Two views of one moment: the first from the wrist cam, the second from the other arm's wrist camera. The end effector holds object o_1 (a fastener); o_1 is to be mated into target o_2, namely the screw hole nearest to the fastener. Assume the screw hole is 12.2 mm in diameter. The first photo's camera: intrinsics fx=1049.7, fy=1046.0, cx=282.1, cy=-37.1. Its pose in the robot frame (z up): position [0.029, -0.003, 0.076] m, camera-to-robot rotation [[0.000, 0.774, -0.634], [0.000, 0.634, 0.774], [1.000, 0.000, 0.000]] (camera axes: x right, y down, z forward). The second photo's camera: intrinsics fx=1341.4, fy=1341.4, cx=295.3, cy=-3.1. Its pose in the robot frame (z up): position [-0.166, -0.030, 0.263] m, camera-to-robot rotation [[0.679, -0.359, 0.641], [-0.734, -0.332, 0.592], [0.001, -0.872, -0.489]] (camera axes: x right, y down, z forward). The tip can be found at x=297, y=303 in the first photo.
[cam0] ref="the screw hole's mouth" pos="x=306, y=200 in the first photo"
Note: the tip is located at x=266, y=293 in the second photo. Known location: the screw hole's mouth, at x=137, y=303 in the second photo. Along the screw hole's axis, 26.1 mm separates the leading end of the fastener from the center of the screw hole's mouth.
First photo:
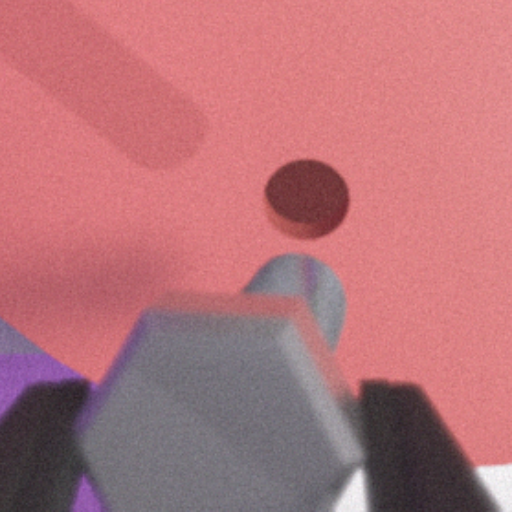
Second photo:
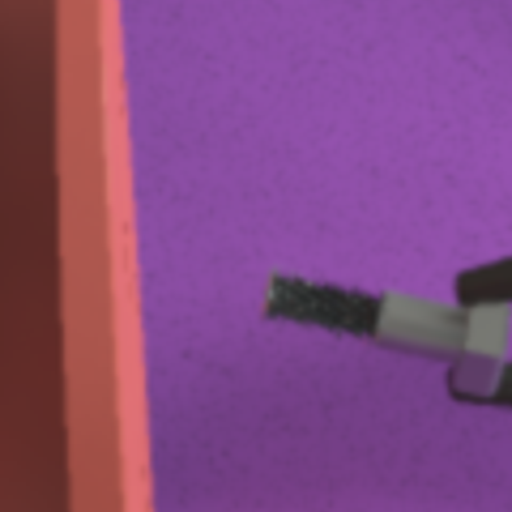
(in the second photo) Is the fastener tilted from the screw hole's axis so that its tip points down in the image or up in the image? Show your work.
Tip at x=266, y=293
30 mm back along its center line: x=412, y=325
If it were straight, that would be at x=411, y=280
The difference has a component of 45.0 px down in the image
At about 5.05 px/mm, that's 45.0 / 5.05 = 8.9 mm
Its tail end leans asin(8.9 / 30) = 17° that way, so its tip points up in the image
Answer: Up

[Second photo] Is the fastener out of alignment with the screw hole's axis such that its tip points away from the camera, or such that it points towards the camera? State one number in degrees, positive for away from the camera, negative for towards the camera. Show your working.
If it were straight, the fastener would be seen about 94° from end-on
It's seen about 87° from end-on
Its tail end leans 94 - 87 = 7° towards the camera, so its tip points away from the camera
Answer: 7

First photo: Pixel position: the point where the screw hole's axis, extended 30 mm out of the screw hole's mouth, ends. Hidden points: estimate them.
x=312, y=310

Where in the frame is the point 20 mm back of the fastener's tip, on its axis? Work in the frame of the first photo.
x=271, y=348

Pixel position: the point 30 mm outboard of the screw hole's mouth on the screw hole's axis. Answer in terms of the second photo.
x=286, y=289

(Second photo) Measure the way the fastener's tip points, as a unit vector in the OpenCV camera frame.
[-0.98, -0.20, 0.07]

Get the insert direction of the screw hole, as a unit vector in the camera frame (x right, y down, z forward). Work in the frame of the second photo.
[-0.99, 0.06, -0.12]

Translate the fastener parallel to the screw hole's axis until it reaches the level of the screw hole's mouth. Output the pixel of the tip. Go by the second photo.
x=137, y=304

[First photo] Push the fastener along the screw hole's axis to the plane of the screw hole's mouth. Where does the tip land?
x=294, y=208
